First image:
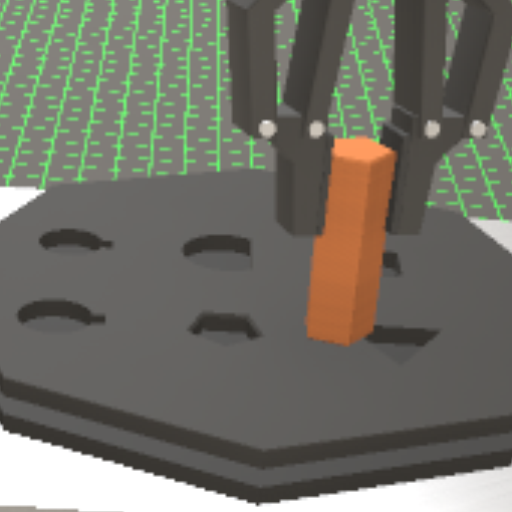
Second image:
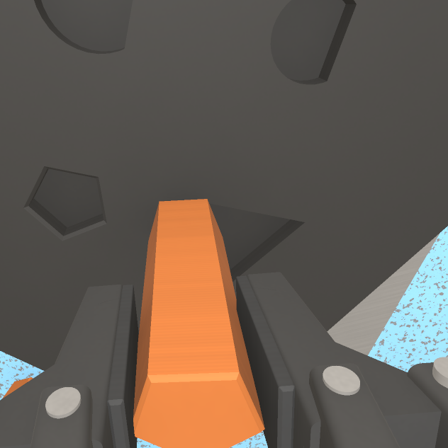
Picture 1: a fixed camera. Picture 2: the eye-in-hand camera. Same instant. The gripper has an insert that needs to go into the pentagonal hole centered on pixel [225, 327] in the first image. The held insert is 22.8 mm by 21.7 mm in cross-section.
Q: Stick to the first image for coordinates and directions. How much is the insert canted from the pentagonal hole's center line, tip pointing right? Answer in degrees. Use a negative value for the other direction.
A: +1

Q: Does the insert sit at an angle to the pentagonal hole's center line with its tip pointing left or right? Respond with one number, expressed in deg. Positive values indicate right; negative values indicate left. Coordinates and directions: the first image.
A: +1

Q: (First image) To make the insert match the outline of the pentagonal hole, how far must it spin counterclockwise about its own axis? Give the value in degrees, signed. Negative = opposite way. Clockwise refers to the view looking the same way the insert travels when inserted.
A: -16

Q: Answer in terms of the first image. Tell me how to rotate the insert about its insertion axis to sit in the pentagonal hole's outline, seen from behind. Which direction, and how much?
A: Clockwise, 16 degrees
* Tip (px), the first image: (336,331)
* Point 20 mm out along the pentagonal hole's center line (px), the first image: (230,271)
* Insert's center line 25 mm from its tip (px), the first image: (344,259)
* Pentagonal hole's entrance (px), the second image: (67,204)
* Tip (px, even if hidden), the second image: (184,227)
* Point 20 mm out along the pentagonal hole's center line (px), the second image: (49,240)
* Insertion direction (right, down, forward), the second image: [0.00, -0.41, 0.91]
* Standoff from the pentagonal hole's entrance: 1 mm
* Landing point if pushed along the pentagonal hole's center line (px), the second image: (184,225)
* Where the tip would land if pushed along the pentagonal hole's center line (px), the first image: (335,334)

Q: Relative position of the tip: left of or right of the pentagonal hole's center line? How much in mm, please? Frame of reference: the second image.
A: 36 mm right

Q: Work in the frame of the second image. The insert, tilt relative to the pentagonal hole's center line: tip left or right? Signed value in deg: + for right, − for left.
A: +1
